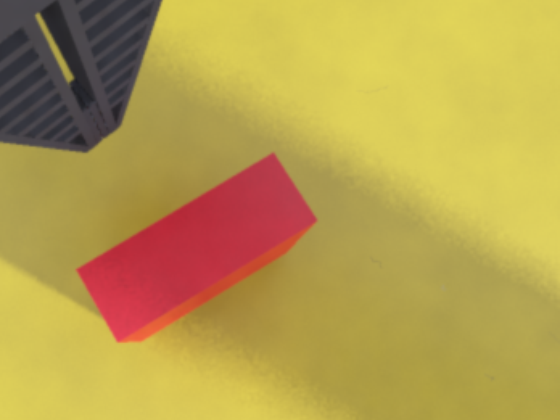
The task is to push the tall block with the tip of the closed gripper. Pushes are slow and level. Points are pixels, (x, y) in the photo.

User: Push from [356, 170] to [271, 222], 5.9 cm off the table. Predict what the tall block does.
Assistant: It slides along with almost no turn.
